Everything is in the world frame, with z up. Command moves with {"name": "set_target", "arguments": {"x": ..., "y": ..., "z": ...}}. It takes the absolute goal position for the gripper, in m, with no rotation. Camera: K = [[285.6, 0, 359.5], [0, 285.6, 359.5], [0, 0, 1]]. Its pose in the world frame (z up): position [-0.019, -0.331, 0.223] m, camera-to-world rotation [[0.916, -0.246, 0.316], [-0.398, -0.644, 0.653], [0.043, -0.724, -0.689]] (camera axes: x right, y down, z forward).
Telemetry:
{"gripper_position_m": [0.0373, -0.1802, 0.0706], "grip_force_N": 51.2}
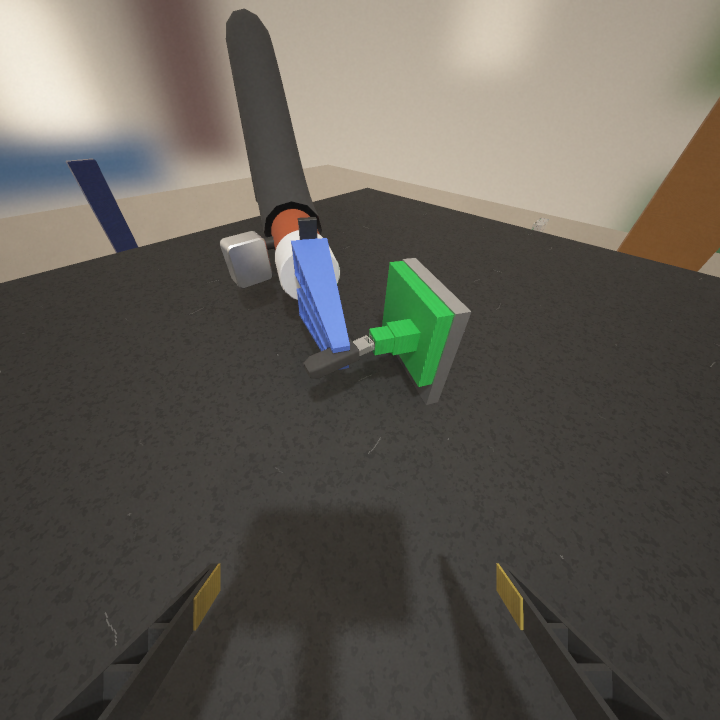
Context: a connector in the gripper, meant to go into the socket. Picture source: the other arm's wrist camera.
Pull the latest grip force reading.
51.2 N
